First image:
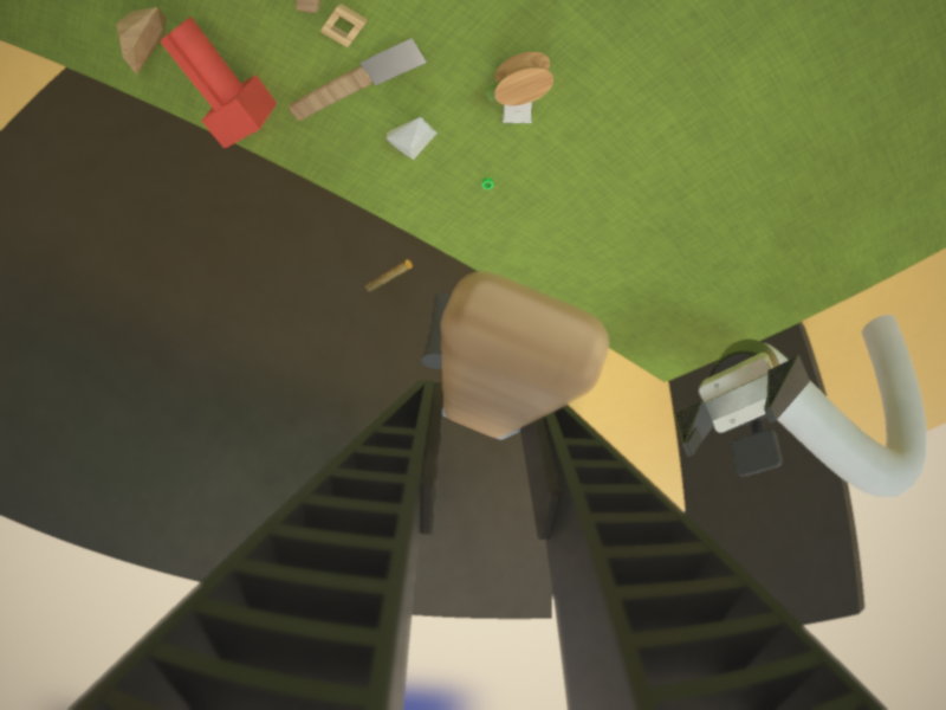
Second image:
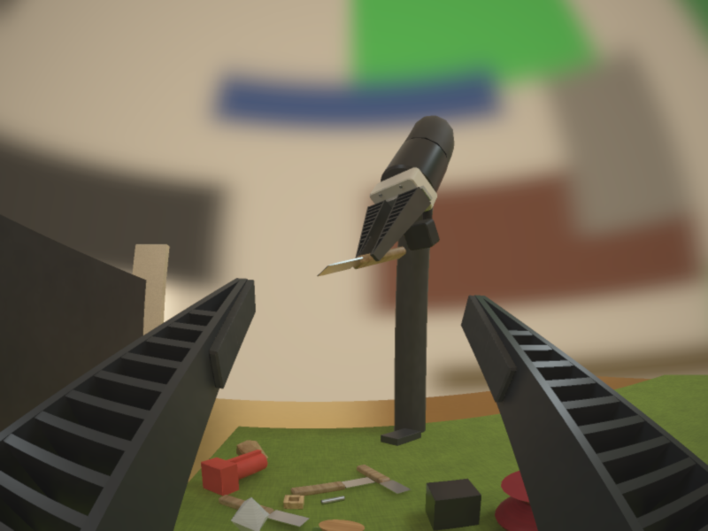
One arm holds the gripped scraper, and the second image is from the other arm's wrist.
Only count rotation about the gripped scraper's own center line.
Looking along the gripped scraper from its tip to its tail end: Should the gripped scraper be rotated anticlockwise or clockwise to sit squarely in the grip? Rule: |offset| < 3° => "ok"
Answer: Clockwise
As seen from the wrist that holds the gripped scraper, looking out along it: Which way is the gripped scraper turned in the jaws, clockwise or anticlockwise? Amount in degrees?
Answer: Clockwise, 19°
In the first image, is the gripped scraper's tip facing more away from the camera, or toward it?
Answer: Away
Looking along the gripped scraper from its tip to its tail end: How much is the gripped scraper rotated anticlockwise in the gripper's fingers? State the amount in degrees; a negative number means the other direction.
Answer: 19
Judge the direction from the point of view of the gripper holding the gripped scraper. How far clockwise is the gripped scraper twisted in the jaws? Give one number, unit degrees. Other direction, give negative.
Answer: 19
